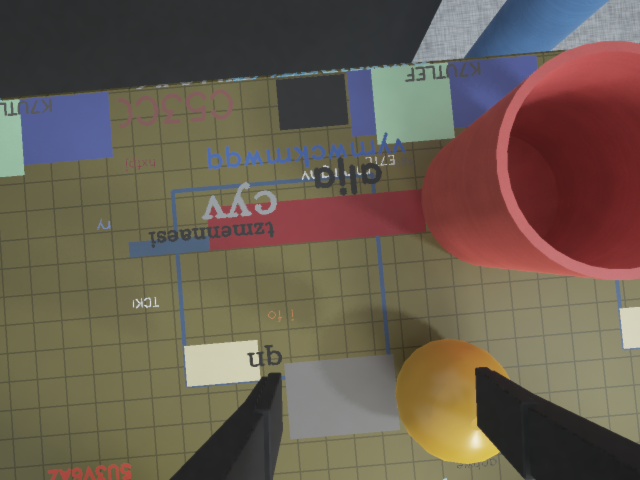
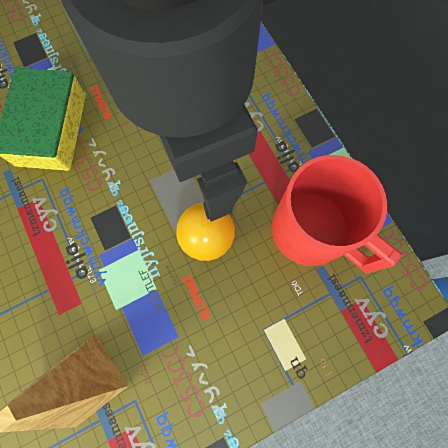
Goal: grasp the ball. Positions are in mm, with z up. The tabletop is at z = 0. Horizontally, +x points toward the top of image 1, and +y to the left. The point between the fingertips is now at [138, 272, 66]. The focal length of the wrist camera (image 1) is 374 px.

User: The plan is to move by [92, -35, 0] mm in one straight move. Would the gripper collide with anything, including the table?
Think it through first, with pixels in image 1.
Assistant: Path of the gripper's tip: [378, 399] to [467, 164]
Height above the table: 66 mm to 66 mm
After 43 mm, a finger hits the mug at [580, 270].
Answer: Yes.

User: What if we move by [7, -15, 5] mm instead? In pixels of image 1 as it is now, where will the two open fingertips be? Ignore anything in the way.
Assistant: [320, 389] and [521, 384]

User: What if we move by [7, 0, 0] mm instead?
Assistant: [282, 383] and [475, 378]

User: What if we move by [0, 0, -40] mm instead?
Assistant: [290, 369] and [441, 365]

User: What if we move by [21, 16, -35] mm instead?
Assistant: [256, 327] and [412, 323]

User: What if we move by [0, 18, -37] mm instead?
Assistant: [253, 370] and [406, 366]

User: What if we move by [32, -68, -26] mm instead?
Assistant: [437, 307] and [600, 303]
